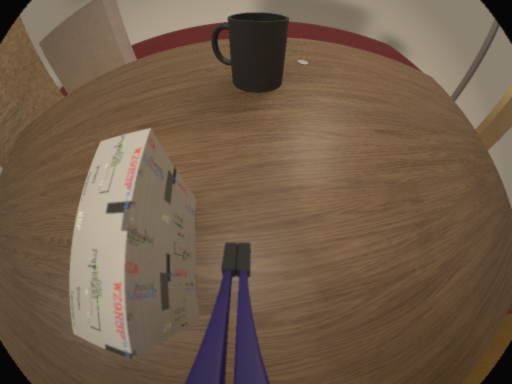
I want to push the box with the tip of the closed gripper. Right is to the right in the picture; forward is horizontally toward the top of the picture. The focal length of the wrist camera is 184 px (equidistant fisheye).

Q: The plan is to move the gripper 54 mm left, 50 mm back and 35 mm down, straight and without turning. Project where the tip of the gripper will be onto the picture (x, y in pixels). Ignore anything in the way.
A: (176, 306)

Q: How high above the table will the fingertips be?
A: -1 mm

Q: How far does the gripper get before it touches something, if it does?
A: About 39 mm
